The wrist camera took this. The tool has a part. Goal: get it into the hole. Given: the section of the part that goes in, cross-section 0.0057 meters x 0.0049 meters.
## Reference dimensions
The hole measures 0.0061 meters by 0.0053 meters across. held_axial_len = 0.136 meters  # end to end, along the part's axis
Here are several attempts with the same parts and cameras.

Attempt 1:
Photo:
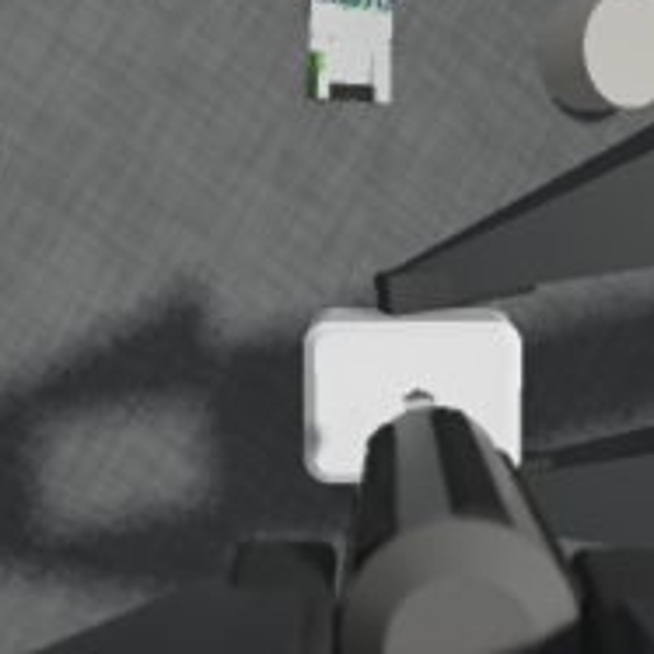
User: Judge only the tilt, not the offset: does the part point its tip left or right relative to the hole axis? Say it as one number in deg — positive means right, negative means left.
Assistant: 0
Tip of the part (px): [421, 415]
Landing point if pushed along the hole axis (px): [417, 386]

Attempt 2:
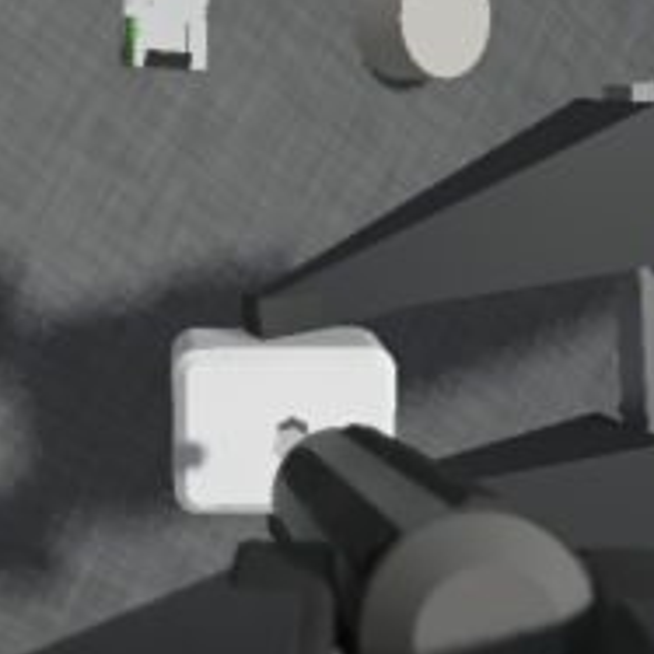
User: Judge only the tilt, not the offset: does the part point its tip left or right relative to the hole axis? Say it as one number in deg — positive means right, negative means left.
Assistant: 0
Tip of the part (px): [289, 445]
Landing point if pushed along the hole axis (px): [278, 414]

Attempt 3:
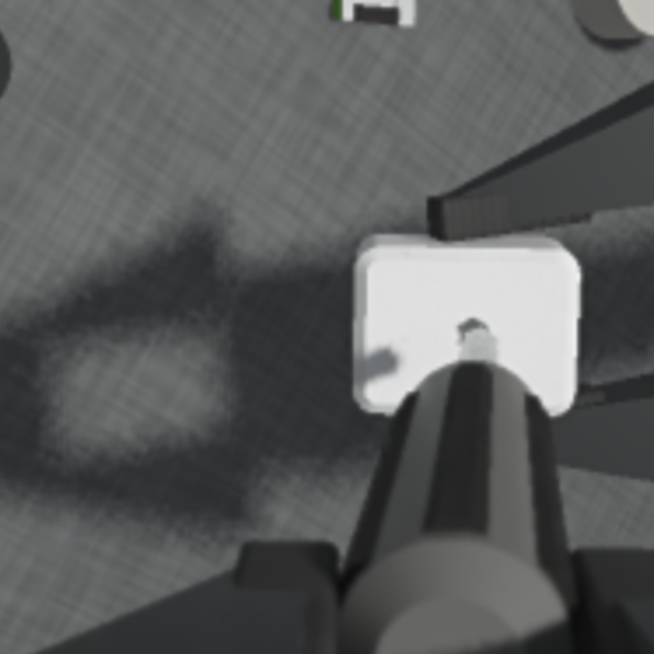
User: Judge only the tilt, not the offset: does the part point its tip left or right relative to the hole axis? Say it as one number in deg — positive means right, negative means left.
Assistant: 5
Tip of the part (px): [479, 344]
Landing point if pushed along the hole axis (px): [471, 322]

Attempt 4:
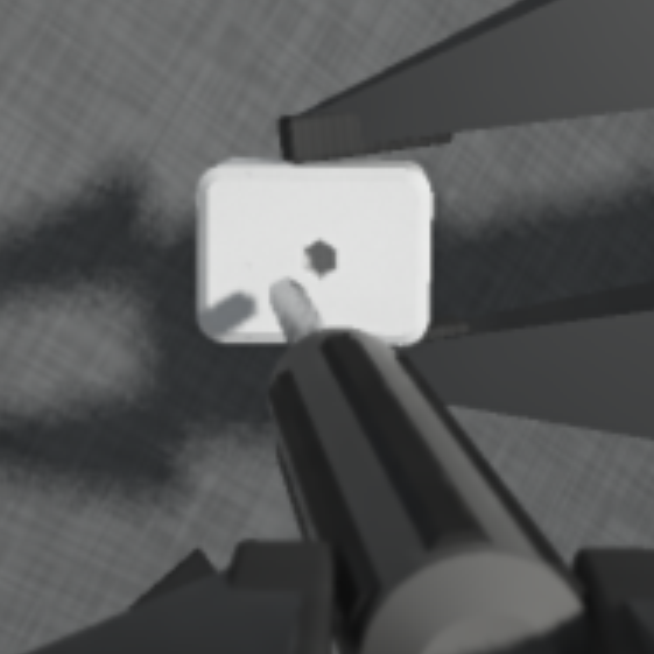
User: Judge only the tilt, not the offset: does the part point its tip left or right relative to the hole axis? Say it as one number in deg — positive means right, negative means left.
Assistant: -9
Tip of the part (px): [286, 294]
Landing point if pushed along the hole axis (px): [290, 283]

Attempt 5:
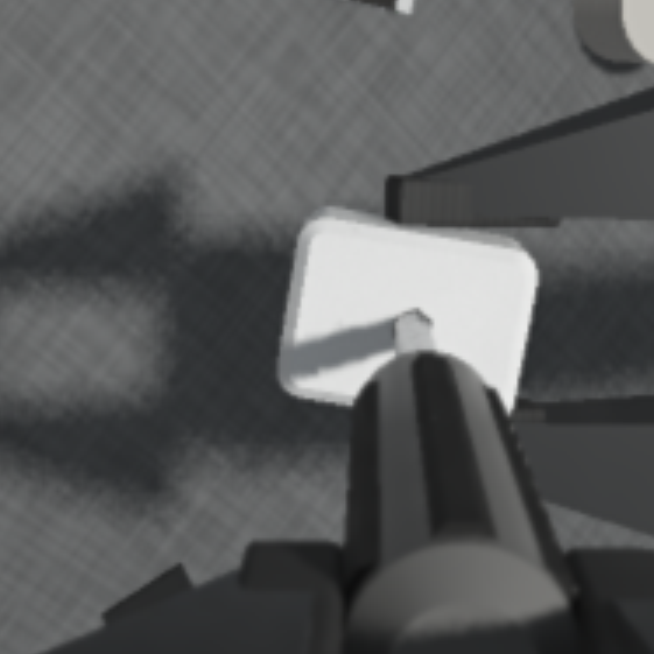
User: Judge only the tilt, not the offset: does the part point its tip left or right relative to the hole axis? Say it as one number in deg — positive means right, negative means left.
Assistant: 0
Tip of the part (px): [412, 329]
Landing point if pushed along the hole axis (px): [412, 328]

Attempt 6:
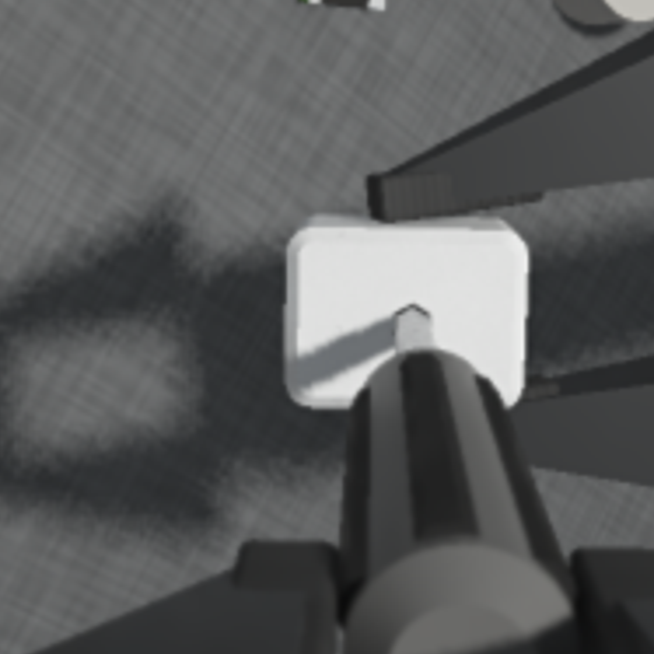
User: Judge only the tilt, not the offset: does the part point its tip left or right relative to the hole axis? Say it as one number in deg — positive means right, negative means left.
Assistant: 0
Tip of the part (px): [412, 326]
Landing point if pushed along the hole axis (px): [411, 323]

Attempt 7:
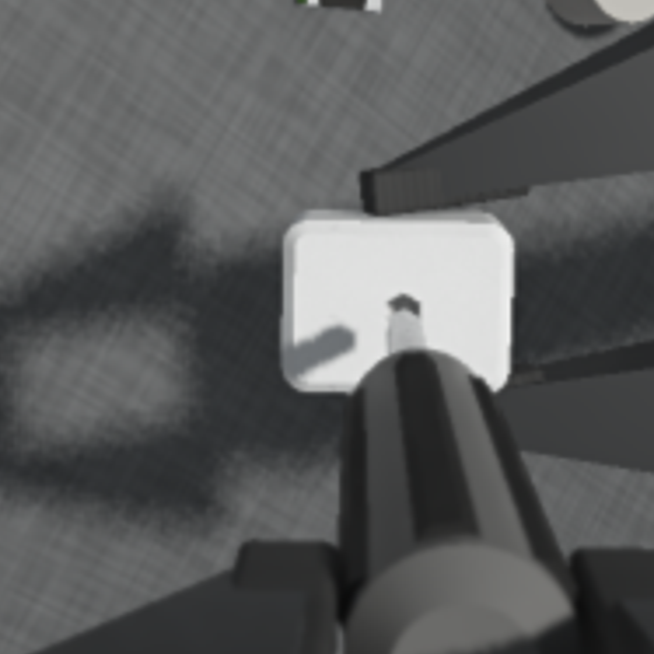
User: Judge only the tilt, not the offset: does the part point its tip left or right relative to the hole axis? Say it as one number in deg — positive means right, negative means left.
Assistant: -1
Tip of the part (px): [403, 326]
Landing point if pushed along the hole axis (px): [401, 311]

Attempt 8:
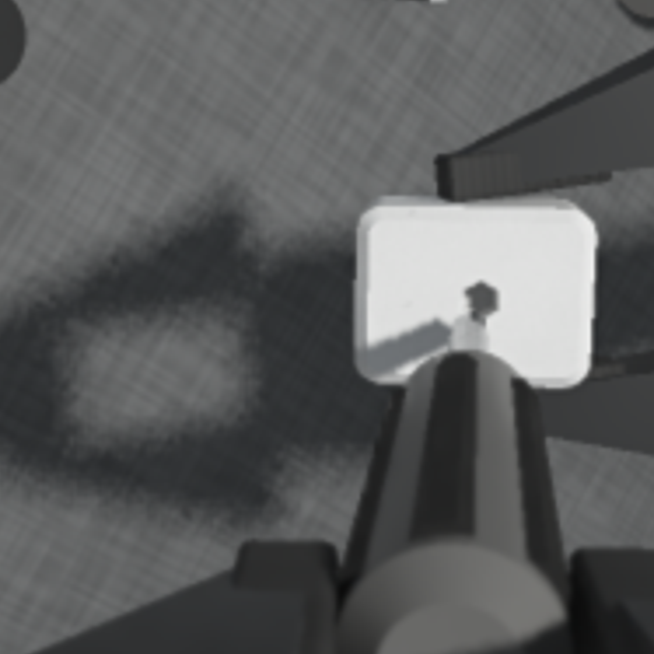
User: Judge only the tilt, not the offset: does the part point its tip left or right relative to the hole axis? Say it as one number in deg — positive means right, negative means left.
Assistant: 2
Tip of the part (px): [470, 328]
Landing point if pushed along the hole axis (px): [468, 320]
